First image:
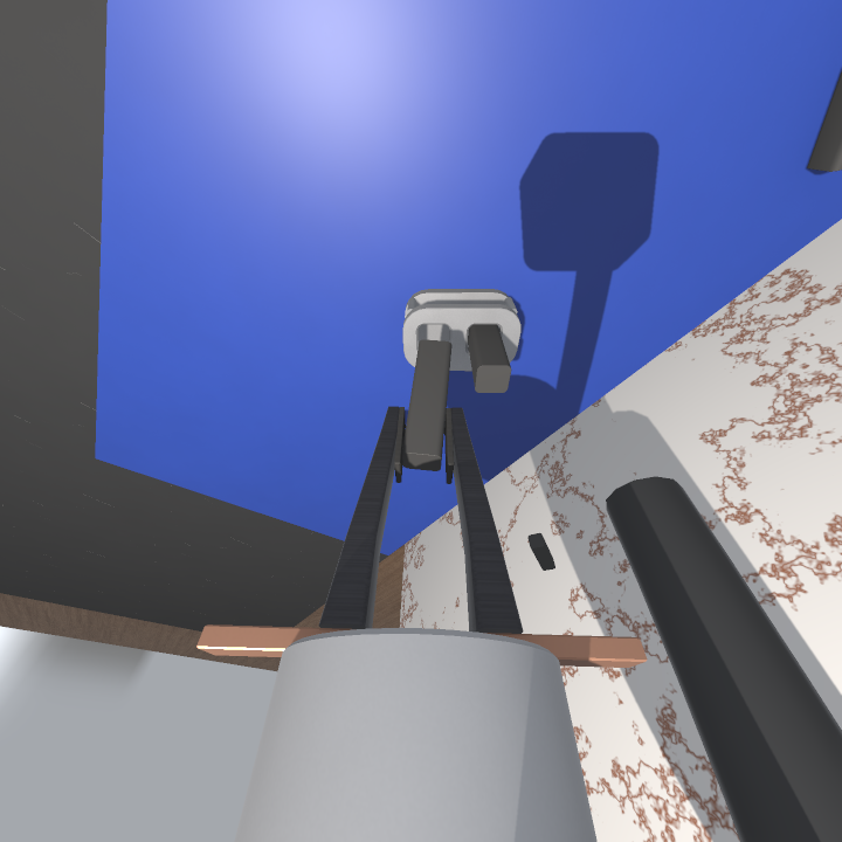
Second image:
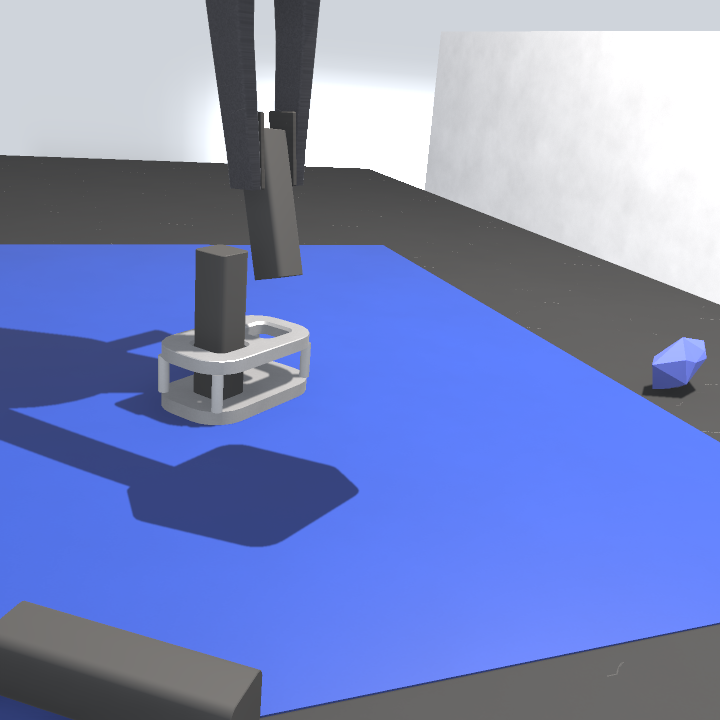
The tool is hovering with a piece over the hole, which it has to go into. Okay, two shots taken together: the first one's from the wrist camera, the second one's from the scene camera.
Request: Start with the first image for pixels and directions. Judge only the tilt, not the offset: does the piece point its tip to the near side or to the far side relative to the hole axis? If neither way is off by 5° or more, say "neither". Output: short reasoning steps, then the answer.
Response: If it were straight, the piece would be seen about 31° from end-on
It's seen about 48° from end-on
Its rear end leans 48 - 31 = 17° to the far side, so its tip points to the near side
So: Near side

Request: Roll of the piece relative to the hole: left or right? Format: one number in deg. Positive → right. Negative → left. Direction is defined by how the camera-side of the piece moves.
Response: 1

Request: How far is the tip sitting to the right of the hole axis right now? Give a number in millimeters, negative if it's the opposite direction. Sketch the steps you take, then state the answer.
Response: Tip at [435, 351], hole at [433, 339]
Gap along the axis ≈ 27.8 mm
Pushed straight in, it lands at [434, 328]
Its miss has a component of 1.1 px right
Scale that way ≈ 1.59 px/mm
Offset = 1.1 / 1.59 = 0.7 mm
So: 0.7

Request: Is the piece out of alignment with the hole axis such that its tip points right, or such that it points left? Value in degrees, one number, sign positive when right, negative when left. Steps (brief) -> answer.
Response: Tip at [435, 351]
50 mm back along its center line: [425, 429]
If it were straight, that would be at [435, 409]
The difference has a component of 10.5 px left
At about 2.14 px/mm, that's 10.5 / 2.14 = 4.9 mm
Its rear end leans asin(4.9 / 50) = 6° that way, so its tip points right
So: 6

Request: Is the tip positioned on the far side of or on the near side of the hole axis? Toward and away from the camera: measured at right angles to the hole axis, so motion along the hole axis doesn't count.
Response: Near side
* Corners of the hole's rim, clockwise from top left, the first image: [417, 325], [450, 325], [448, 353], [418, 353]
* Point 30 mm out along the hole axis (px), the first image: [434, 365]
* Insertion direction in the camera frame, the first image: [0.03, -0.67, 0.74]
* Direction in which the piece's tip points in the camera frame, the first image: [0.11, -0.86, 0.50]
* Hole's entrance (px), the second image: [264, 329]
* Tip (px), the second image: [278, 277]
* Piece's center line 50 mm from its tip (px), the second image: [265, 170]
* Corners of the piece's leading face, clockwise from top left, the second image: [252, 280], [280, 277], [305, 274], [277, 278]
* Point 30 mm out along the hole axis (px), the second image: [267, 269]
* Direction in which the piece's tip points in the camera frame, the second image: [0.11, 0.99, 0.09]
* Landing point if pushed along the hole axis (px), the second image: [276, 333]
